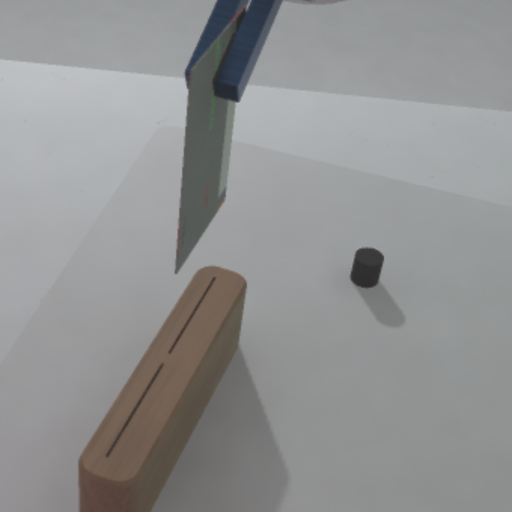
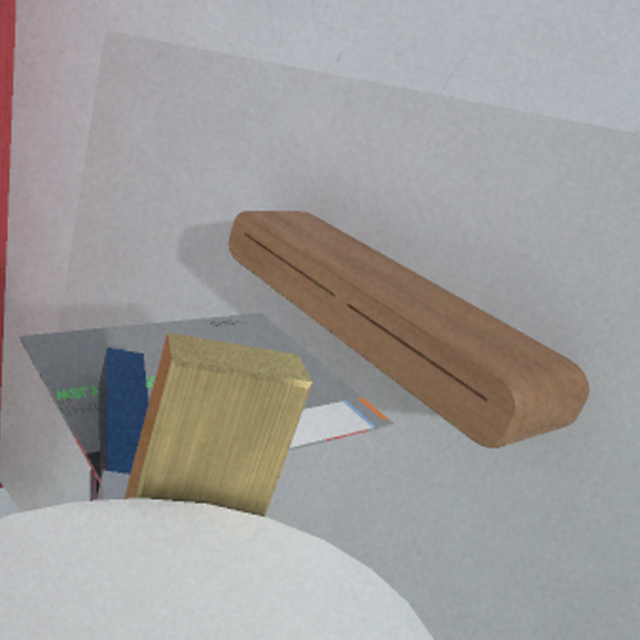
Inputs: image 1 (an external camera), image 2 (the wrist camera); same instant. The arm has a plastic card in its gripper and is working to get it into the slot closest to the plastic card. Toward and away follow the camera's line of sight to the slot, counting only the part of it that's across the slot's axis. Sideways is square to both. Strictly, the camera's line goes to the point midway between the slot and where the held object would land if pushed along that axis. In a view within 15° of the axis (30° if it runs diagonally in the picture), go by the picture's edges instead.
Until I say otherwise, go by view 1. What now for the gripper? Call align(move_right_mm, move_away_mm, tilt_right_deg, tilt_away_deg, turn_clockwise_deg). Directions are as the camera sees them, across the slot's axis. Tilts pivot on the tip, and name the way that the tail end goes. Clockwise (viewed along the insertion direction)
align(-0.2, 0.0, 0, 0, 0)
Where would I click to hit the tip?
(201, 235)
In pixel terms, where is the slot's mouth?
(193, 313)
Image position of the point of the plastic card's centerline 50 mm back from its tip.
(211, 127)
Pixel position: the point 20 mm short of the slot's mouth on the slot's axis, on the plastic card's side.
(196, 277)
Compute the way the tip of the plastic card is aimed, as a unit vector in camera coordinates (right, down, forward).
[-0.09, 0.72, 0.68]
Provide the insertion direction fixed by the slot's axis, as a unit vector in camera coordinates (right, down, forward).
[-0.09, 0.72, 0.68]
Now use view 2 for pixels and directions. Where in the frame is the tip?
(319, 362)
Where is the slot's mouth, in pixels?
(409, 347)
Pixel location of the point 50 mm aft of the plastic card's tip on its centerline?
(182, 383)
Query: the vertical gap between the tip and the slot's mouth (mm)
42.0 mm
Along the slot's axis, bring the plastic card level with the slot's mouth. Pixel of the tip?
(409, 347)
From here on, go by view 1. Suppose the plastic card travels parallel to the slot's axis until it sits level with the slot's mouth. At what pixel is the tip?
(193, 313)
